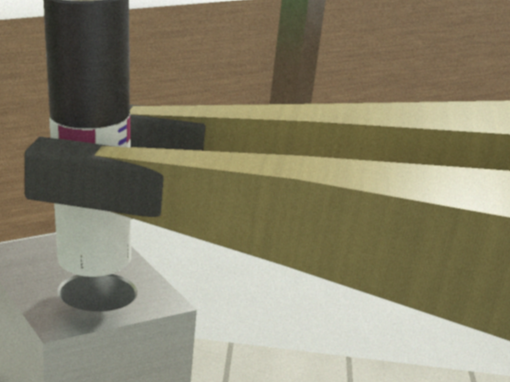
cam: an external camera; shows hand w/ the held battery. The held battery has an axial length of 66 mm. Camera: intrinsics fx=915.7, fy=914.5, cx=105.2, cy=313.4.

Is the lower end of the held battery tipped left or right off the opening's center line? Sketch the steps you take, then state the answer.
Lower end at (94, 258)
50 mm back along its center line: (88, 60)
If it were straight, that would be at (97, 58)
The difference has a component of 9.5 px left
At about 4.54 px/mm, that's 9.5 / 4.54 = 2.1 mm
Its tail end leans asin(2.1 / 50) = 2° that way, so its lower end points right
Final answer: Right
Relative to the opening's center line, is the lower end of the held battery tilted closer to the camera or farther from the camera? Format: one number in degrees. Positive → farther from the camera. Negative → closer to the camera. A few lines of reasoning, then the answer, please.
Lower end at (94, 258)
50 mm back along its center line: (88, 60)
If it were straight, that would be at (97, 58)
The difference has a component of 2.3 px closer to the camera
At about 1.25 px/mm, that's 2.3 / 1.25 = 1.8 mm
Its tail end leans asin(1.8 / 50) = 2° that way, so its lower end points farther from the camera
Final answer: 2
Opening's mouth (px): (97, 291)
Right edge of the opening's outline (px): (135, 291)
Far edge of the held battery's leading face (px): (94, 241)
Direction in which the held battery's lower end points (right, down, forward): [0.02, 0.84, 0.55]
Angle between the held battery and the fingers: 93 degrees
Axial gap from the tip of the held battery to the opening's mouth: 9.1 mm
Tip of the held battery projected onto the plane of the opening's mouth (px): (93, 290)
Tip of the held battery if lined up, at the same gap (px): (98, 259)
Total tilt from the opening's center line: 3 degrees
